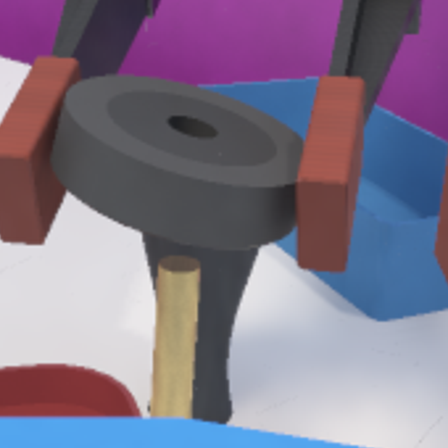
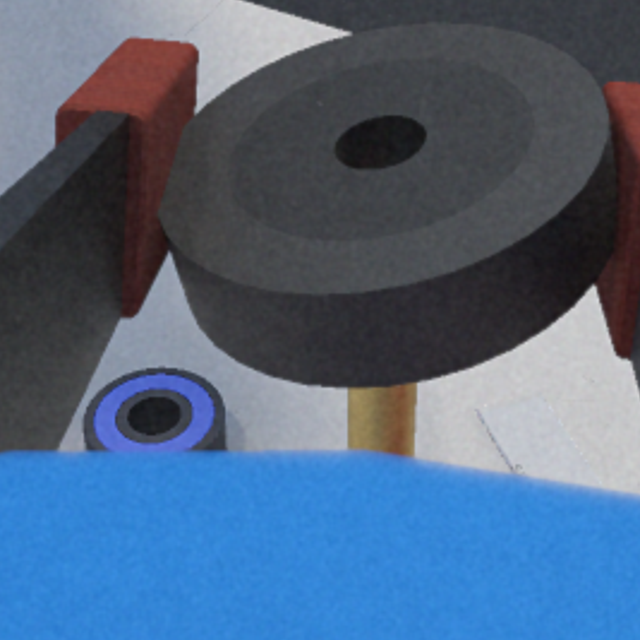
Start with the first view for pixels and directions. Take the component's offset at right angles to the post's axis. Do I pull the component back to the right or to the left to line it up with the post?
right

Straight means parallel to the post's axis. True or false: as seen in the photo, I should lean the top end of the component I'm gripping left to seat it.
True

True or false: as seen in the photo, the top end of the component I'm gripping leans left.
False

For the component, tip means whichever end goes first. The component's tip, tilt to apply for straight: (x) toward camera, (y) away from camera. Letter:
x

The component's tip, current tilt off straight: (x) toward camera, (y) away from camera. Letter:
y
